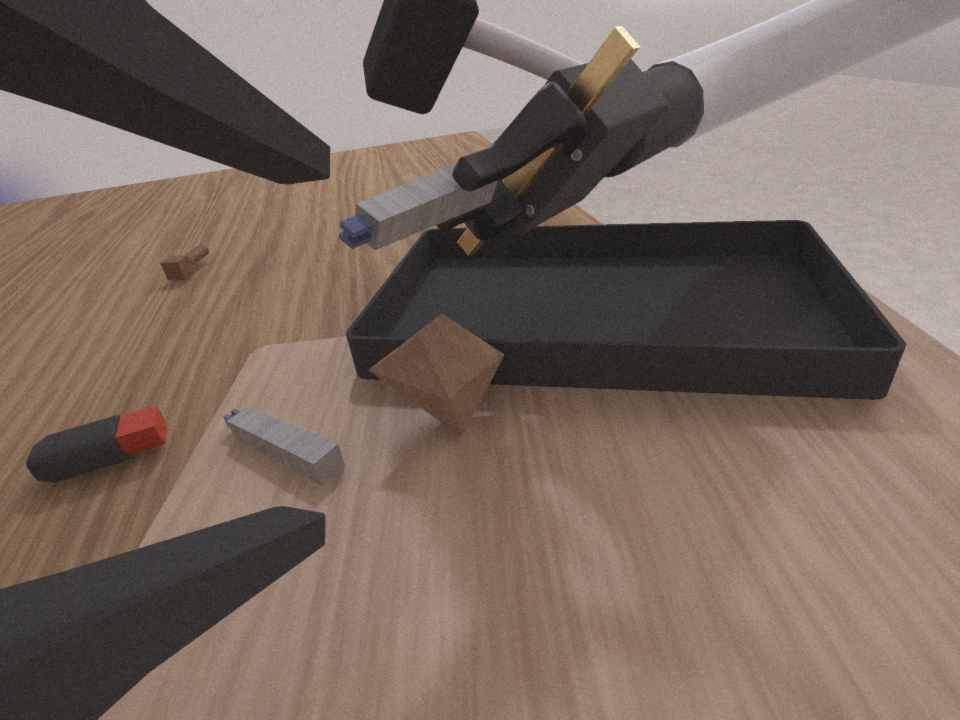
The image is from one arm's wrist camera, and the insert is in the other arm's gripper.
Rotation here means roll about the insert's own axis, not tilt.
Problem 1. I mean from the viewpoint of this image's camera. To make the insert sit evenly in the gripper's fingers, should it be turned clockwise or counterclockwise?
clockwise

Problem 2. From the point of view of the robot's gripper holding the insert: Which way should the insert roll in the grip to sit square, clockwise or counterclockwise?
counterclockwise

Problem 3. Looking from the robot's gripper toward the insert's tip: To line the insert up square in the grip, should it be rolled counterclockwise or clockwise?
counterclockwise

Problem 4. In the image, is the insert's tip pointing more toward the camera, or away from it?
toward
